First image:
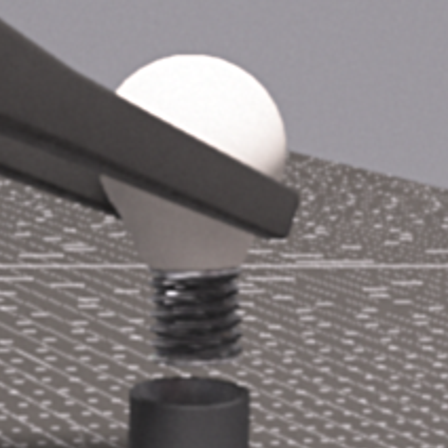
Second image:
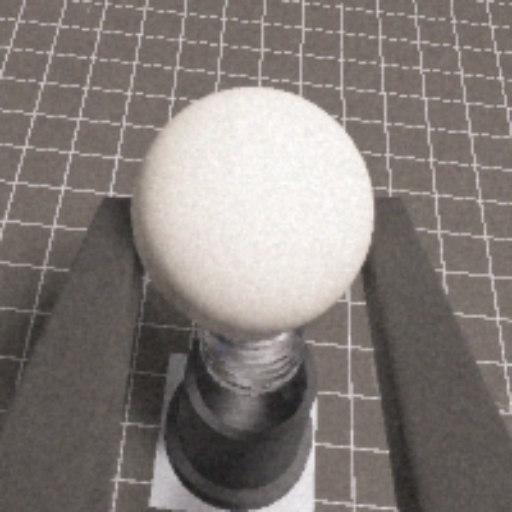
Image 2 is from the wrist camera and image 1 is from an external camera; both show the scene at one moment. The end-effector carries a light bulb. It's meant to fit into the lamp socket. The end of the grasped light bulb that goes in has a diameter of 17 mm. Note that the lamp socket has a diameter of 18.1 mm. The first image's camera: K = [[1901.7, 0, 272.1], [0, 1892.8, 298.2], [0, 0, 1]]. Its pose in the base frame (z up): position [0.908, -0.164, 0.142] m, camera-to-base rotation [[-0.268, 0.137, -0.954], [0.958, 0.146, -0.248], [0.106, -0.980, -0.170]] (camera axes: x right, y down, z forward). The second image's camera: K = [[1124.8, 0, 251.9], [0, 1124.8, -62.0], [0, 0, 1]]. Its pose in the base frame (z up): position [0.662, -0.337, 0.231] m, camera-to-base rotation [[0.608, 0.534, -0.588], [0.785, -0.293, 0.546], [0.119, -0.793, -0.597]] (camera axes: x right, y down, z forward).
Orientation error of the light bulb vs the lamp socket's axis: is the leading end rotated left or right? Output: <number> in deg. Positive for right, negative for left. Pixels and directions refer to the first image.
3
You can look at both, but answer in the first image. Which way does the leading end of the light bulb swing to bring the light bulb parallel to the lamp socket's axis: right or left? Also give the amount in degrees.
3 degrees left
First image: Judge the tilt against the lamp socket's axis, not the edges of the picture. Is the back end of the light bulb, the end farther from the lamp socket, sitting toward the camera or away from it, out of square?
Away from it
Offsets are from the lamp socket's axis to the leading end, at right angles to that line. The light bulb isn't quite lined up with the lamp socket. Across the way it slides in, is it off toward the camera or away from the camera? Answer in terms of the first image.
away
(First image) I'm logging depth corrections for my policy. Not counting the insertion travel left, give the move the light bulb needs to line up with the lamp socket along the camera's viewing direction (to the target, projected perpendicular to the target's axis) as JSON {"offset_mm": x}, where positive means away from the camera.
{"offset_mm": -1}
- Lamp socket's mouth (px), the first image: [190, 392]
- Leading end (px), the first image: [197, 360]
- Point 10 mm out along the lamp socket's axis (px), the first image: [191, 337]
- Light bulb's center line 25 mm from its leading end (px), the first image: [193, 220]
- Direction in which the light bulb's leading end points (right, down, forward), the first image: [0.02, 0.99, 0.12]
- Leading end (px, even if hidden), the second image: [252, 347]
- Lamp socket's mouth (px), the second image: [251, 375]
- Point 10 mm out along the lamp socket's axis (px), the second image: [259, 344]
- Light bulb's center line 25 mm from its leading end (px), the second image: [252, 258]
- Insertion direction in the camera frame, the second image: [-0.11, 0.74, 0.66]
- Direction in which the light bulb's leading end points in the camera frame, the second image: [0.00, 0.75, 0.66]
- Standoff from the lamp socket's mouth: 6 mm
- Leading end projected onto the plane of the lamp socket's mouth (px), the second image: [248, 364]
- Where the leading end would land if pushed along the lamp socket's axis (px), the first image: [196, 390]
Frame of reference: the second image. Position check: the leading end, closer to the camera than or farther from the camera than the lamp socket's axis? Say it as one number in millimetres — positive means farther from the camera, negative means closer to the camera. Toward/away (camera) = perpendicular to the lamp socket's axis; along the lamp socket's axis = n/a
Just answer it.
2
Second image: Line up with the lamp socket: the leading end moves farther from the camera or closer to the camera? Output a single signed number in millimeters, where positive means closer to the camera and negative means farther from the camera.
2
